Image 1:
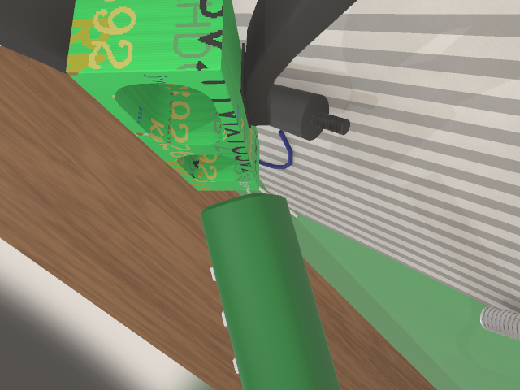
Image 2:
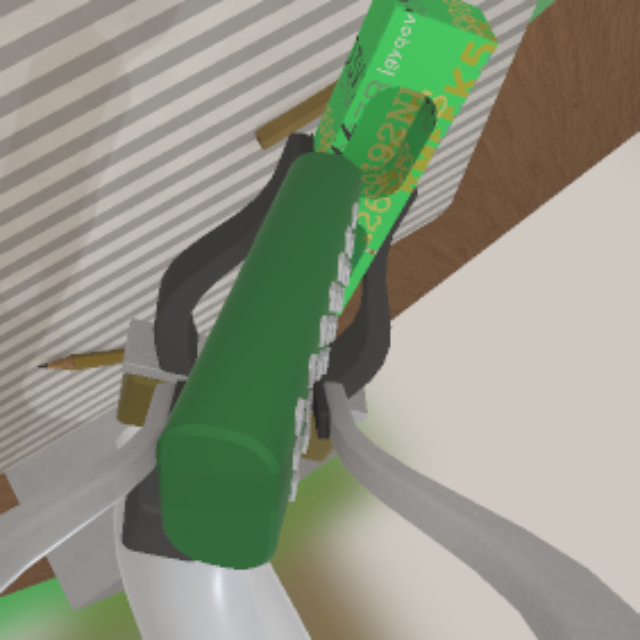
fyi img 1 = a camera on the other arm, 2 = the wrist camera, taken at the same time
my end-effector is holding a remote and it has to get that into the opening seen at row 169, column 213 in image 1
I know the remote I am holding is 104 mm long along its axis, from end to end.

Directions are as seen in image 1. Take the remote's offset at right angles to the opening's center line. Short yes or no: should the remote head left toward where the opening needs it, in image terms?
Yes

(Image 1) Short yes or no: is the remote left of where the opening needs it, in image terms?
No

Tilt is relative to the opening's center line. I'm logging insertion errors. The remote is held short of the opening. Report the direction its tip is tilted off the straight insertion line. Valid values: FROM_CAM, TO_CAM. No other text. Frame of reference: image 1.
TO_CAM

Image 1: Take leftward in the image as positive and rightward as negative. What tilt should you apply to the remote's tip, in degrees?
-16°

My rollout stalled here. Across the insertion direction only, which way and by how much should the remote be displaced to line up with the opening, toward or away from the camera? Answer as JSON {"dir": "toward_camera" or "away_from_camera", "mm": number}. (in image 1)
{"dir": "away_from_camera", "mm": 16.9}

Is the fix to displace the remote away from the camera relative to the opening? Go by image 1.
Yes
